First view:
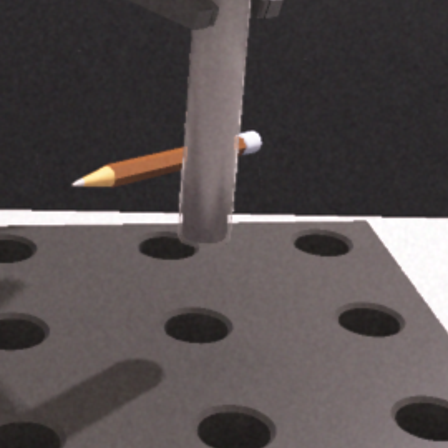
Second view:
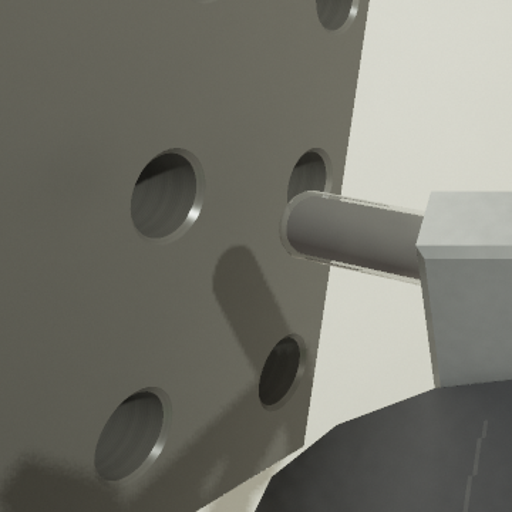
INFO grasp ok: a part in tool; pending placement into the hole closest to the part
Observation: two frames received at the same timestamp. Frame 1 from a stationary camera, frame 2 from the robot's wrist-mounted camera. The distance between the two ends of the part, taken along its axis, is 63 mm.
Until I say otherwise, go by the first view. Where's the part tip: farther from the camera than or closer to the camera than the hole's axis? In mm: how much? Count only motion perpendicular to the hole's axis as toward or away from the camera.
closer, 3.9 mm
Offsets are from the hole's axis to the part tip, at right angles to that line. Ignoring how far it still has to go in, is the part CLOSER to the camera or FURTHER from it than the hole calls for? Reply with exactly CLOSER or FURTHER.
CLOSER
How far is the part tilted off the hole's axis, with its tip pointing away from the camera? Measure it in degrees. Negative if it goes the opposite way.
-7.6
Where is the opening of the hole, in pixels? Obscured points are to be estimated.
(196, 324)
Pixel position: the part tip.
(203, 240)
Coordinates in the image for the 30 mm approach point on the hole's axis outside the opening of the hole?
(206, 197)
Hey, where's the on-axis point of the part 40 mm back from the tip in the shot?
(218, 45)
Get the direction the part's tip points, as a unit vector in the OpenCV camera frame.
[-0.08, 0.95, 0.32]
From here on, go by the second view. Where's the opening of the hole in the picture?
(170, 196)
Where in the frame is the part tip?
(301, 223)
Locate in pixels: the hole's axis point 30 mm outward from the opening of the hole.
(332, 230)
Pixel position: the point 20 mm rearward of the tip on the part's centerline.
(406, 244)
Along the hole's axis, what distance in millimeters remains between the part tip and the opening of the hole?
22.0 mm
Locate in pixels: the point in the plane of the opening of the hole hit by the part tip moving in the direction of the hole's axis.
(186, 199)
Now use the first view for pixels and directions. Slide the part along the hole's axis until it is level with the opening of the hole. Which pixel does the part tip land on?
(196, 333)
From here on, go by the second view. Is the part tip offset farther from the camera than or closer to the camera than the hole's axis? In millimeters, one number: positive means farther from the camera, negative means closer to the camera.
3.9
